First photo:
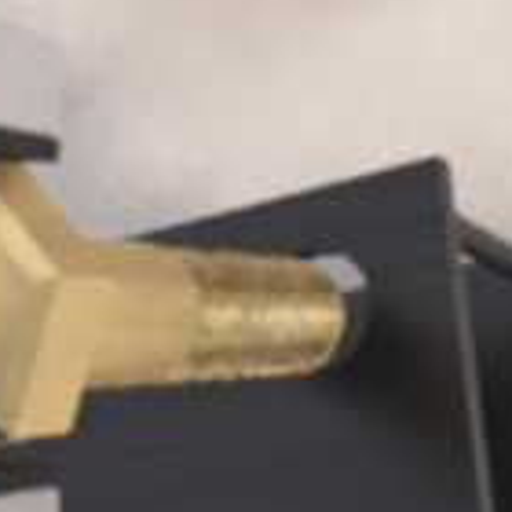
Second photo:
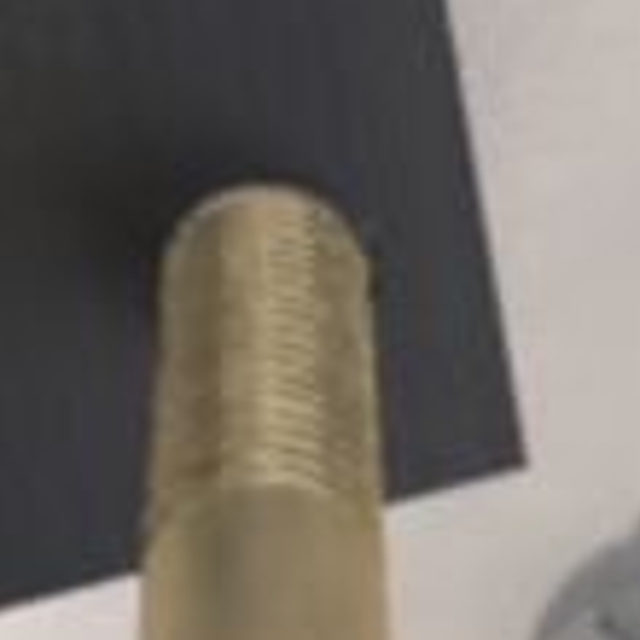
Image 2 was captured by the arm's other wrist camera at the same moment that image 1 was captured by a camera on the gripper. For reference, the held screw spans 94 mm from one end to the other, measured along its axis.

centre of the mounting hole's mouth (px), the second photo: (272, 278)
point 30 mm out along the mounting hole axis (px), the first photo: (199, 267)
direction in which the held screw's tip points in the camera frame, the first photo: [0.41, -0.02, 0.91]
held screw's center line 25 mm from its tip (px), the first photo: (218, 314)
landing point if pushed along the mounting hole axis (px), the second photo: (254, 266)
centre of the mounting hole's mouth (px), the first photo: (312, 311)

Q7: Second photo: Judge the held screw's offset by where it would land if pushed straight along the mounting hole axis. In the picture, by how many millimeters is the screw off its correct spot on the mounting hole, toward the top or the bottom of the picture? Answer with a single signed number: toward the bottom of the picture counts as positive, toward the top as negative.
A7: -1.0 mm

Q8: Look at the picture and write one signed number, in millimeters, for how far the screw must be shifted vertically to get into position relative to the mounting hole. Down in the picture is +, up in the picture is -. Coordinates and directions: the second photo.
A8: +1.0 mm
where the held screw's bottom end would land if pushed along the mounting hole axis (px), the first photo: (305, 321)

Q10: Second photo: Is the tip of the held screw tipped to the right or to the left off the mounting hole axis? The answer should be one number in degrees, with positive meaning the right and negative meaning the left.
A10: 10
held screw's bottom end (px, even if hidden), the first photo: (290, 315)

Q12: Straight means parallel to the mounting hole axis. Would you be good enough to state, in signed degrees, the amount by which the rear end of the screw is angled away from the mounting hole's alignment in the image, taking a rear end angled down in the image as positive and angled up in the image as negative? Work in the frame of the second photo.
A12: +8°

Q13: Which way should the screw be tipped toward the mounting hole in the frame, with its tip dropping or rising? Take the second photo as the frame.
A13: dropping
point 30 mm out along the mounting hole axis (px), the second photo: (347, 394)
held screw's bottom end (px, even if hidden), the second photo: (264, 281)
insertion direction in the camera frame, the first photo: [0.52, 0.15, 0.84]
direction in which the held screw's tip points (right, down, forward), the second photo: [0.01, -0.61, 0.80]
